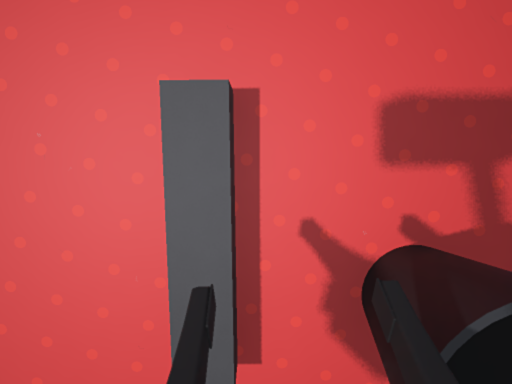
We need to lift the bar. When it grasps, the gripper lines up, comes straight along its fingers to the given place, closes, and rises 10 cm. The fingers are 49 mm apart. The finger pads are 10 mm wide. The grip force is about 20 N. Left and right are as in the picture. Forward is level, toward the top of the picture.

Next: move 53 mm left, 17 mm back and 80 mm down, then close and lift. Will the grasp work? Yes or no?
No

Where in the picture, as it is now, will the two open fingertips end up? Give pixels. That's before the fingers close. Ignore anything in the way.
[136, 262] and [225, 259]

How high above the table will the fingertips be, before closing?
11 mm

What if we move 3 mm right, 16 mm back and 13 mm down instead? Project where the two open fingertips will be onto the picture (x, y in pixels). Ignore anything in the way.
[229, 323] and [369, 319]

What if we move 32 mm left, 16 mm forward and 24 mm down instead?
[135, 226] and [267, 221]

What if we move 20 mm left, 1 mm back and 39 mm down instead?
[179, 257] and [294, 252]

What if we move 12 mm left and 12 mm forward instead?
[176, 256] and [337, 251]

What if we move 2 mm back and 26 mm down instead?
[222, 270] and [350, 266]

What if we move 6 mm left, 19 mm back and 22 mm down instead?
[207, 317] and [336, 313]

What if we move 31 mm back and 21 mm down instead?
[222, 349] and [351, 344]
